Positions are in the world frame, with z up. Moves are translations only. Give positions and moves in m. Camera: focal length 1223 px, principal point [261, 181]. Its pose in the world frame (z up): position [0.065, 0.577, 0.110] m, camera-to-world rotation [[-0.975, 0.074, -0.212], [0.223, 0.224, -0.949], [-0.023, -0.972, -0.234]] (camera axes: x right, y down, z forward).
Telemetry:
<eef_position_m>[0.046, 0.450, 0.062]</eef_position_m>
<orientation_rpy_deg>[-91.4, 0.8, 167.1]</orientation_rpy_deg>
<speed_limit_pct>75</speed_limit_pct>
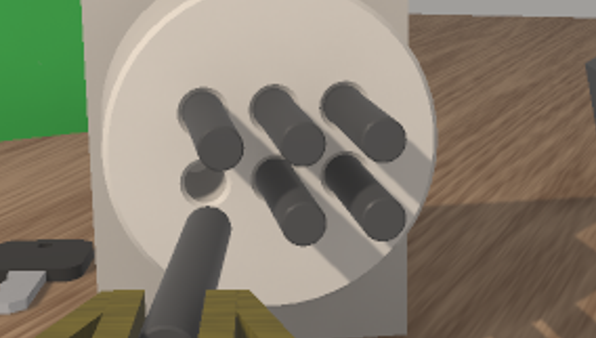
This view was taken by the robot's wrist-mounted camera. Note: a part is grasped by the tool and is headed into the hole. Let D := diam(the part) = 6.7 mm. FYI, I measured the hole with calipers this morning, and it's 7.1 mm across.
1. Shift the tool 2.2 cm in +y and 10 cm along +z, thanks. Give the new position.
[0.046, 0.472, 0.162]
